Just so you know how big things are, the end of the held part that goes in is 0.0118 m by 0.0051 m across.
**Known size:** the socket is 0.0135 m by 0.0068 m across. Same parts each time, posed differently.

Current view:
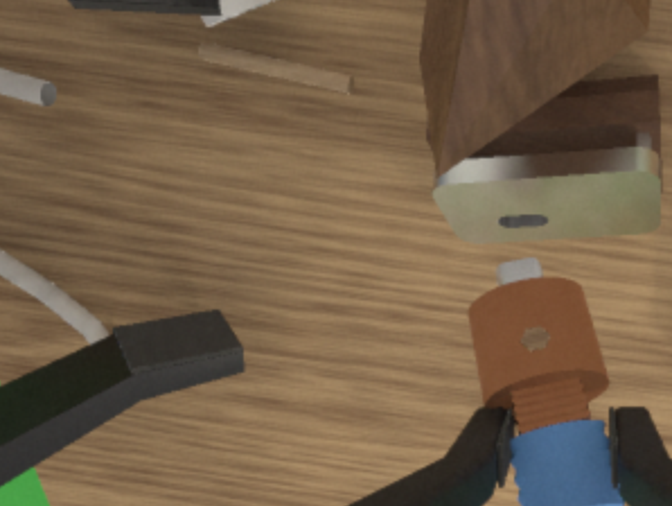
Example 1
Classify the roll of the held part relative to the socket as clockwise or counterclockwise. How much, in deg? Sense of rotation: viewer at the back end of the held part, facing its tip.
Clockwise, 6°

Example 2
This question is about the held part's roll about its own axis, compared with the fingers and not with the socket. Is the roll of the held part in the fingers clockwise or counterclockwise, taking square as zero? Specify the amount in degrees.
Counterclockwise, 2°

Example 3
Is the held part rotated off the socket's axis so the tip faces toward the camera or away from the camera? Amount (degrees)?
Away, 17°
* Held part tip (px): [517, 266]

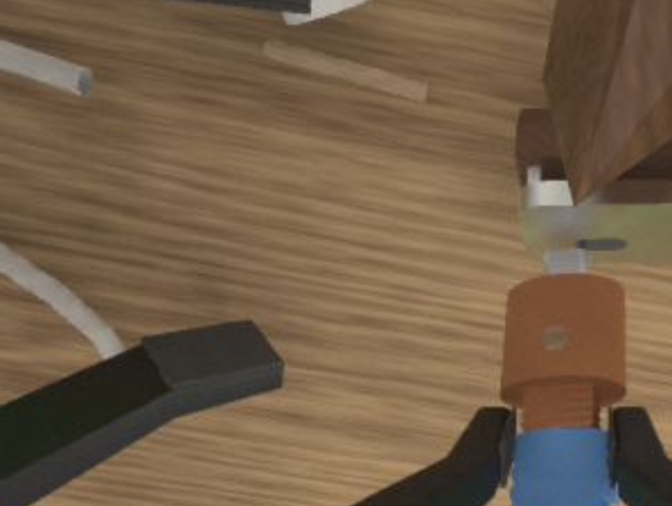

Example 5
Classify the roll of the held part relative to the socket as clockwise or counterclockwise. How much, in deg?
Counterclockwise, 10°

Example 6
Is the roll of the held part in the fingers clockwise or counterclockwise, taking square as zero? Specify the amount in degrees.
Counterclockwise, 10°

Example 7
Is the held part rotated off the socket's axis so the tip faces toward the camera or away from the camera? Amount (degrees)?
Away, 12°
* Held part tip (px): [566, 255]

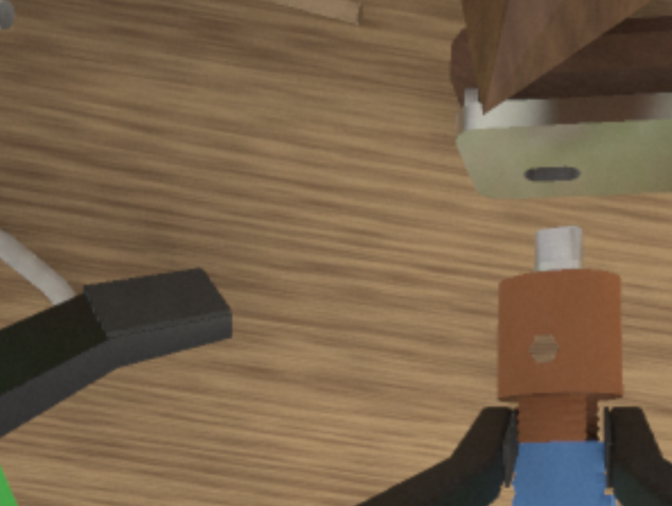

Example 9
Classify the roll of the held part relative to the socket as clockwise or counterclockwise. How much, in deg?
Counterclockwise, 14°

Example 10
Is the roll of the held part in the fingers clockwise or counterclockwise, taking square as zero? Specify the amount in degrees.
Counterclockwise, 17°

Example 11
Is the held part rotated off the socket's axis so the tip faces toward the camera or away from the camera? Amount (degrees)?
Toward, 4°
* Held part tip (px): [558, 231]

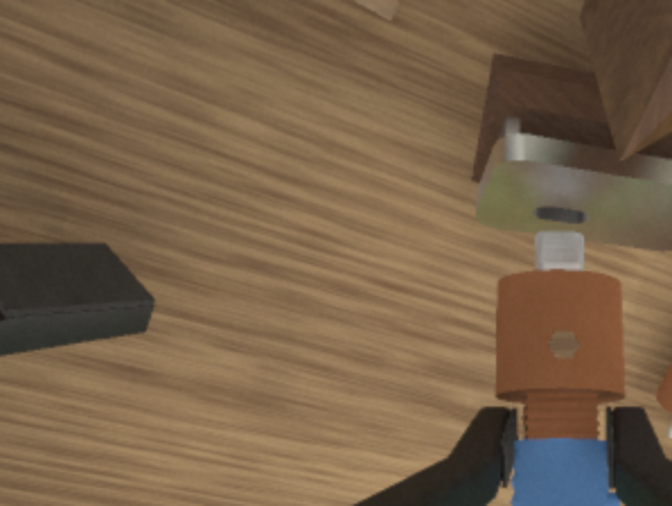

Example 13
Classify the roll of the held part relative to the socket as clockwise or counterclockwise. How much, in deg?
Counterclockwise, 12°

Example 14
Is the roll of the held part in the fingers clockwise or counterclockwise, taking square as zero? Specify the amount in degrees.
Clockwise, 7°

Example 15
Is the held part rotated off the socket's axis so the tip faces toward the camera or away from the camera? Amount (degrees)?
Toward, 2°
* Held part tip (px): [559, 235]

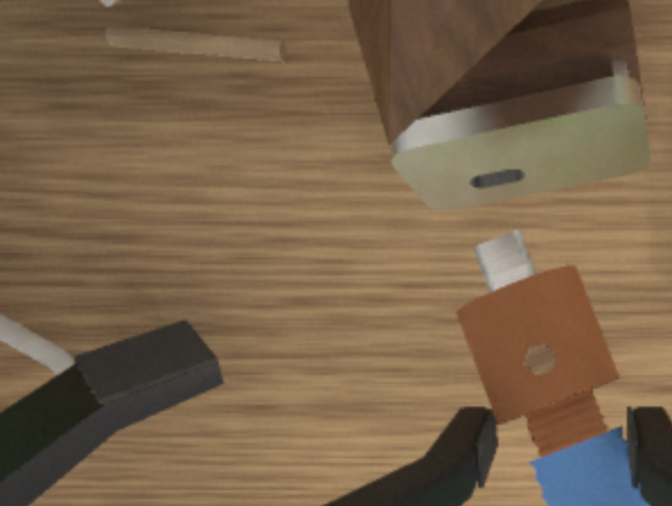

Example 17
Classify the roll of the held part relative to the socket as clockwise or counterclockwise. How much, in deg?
Clockwise, 5°

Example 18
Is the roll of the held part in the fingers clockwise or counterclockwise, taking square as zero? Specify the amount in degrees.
Counterclockwise, 1°

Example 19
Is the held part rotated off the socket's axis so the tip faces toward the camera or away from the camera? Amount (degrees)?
Toward, 7°
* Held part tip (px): [497, 240]

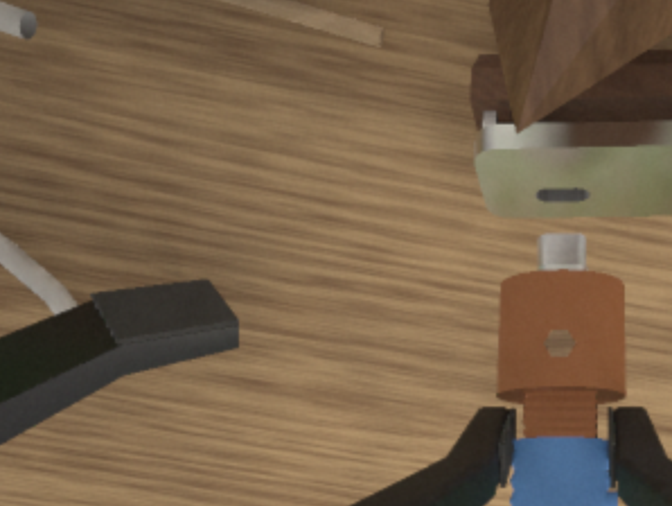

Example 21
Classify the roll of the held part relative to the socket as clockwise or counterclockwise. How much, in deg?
0°

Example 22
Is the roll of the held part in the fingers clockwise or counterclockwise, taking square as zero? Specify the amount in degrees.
0°

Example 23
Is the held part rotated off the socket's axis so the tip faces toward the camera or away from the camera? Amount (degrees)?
0°
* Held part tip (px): [562, 238]
